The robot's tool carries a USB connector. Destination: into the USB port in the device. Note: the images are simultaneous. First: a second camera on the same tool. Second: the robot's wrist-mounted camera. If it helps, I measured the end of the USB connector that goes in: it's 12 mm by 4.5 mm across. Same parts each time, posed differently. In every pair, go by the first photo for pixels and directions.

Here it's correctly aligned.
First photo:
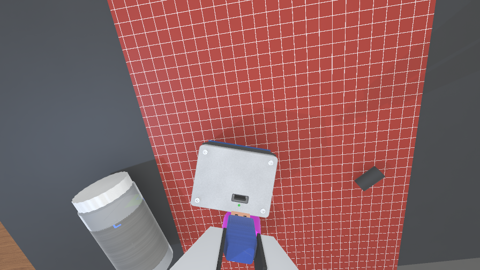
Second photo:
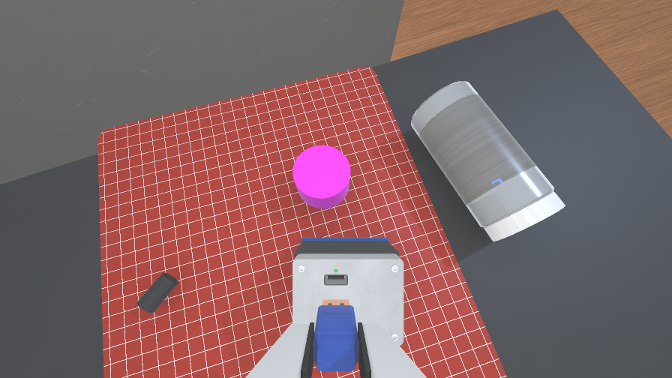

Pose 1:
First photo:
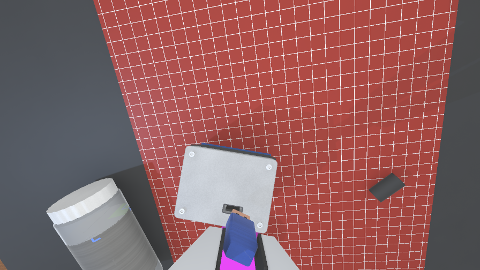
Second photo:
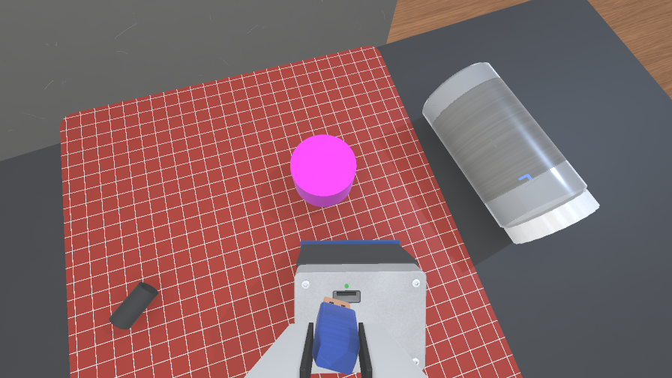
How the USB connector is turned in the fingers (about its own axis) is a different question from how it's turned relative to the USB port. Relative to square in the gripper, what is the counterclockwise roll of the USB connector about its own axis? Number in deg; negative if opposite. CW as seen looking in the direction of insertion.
-15
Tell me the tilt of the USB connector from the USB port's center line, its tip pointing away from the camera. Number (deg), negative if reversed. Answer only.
-2
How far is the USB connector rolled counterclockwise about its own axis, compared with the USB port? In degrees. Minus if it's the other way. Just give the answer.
-15
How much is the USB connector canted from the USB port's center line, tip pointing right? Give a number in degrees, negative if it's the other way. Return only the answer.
-2
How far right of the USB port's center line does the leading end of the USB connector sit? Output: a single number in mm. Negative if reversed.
5.5
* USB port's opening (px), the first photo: (232, 209)
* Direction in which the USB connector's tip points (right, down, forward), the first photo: [0.00, 0.00, 1.00]
